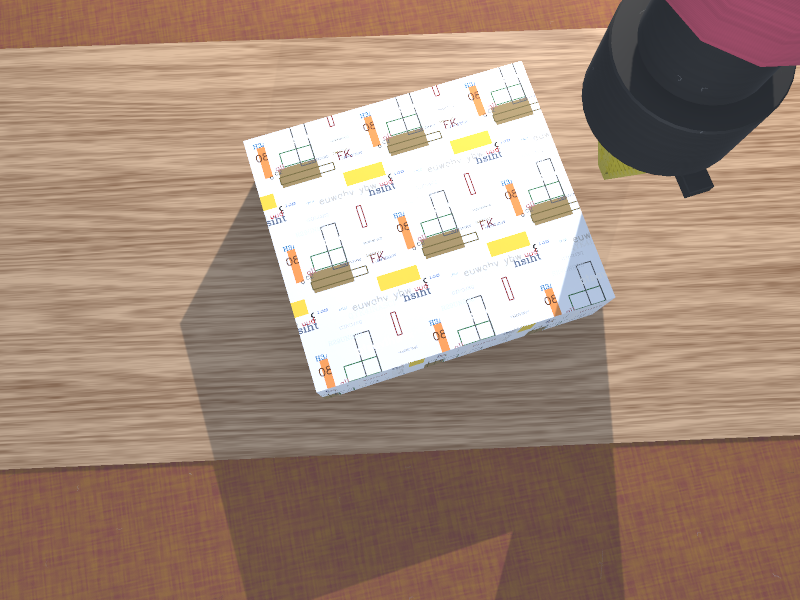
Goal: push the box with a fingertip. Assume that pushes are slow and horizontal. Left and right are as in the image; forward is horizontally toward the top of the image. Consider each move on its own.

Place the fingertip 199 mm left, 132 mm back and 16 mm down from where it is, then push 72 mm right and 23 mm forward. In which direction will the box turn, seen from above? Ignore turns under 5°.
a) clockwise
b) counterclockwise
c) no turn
b

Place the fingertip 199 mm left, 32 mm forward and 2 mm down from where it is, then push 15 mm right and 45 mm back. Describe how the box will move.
It slides, and turns counterclockwise by about 15° (seen from above).

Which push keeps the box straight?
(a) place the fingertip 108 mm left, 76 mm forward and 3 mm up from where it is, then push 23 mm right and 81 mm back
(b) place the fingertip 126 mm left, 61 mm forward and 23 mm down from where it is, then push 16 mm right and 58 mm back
(b)

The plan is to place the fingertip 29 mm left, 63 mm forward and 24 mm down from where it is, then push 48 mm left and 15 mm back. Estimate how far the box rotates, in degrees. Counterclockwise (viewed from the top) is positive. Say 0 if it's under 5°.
14

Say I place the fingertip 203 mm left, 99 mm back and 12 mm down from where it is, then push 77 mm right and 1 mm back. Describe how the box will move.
It slides, and turns counterclockwise by about 15° (seen from above).

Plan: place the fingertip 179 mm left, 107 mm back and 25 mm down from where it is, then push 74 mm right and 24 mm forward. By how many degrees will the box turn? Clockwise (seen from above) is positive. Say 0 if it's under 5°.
-19

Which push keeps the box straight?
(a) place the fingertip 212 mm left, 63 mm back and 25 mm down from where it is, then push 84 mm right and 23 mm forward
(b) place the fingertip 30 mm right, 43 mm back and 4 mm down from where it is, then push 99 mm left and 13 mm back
(a)
